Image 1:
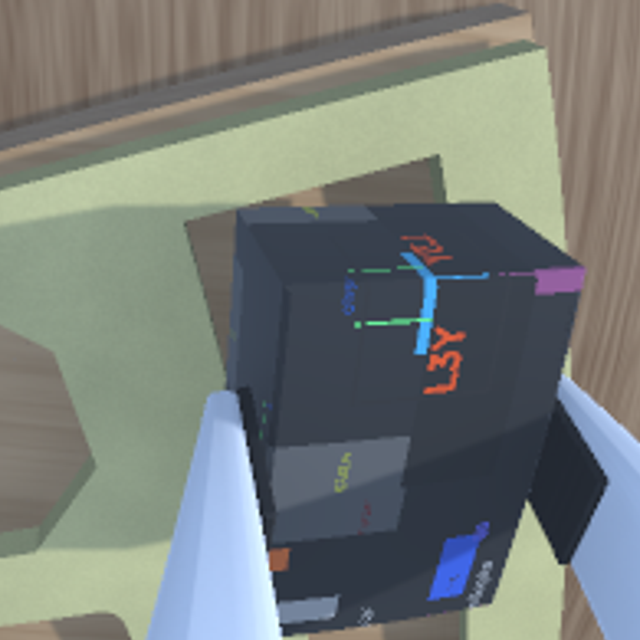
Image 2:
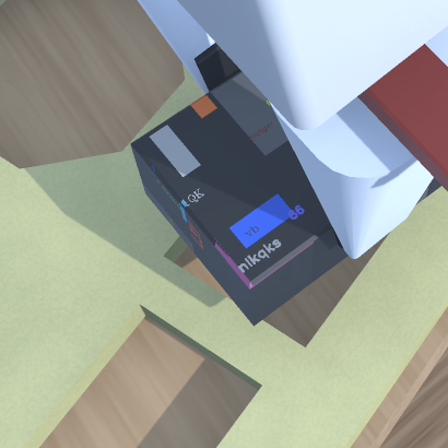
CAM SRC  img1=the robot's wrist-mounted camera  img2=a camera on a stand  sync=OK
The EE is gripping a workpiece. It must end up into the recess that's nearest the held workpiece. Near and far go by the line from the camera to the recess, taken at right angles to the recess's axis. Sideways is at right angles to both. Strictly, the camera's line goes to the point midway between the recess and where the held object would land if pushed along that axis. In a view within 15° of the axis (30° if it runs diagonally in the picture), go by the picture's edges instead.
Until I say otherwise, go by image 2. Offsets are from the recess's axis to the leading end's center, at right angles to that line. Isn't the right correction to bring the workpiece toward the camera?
Yes
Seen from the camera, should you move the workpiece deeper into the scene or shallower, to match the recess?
Shallower
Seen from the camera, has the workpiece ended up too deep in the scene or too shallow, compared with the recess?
Too deep
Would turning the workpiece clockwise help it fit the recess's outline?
No.
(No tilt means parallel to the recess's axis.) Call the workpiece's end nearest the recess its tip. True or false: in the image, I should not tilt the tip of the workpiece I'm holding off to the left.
True
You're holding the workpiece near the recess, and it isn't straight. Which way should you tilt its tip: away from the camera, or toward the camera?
toward
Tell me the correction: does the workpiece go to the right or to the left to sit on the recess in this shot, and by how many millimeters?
To the right, 0.9 millimeters
